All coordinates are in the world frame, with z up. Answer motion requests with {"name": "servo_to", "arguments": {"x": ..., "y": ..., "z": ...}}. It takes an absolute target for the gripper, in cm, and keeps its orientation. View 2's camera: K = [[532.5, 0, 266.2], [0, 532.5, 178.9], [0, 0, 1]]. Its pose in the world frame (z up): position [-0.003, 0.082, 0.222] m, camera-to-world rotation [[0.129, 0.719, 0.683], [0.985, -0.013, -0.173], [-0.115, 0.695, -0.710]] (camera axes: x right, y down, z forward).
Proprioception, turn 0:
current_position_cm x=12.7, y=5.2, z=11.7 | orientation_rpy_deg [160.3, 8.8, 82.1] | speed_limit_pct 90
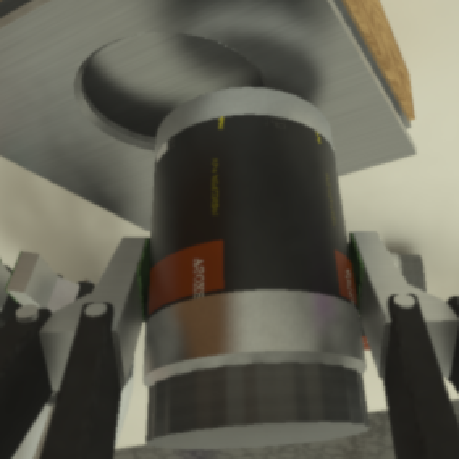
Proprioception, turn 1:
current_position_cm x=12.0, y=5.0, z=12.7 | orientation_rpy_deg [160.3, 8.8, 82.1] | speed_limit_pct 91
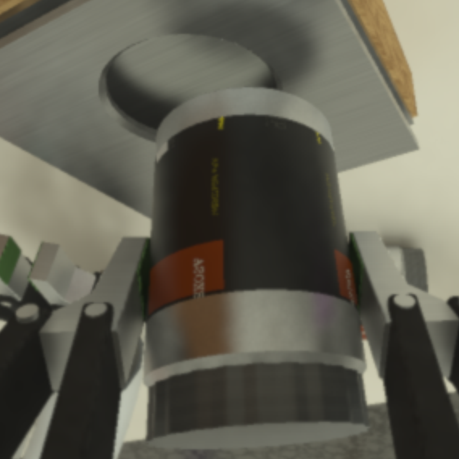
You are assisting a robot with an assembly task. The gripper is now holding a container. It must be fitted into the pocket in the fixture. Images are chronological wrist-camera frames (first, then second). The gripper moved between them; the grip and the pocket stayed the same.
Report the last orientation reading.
[160.3, 8.8, 82.1]
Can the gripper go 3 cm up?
{"name": "servo_to", "arguments": {"x": 12.0, "y": 5.0, "z": 15.7}}
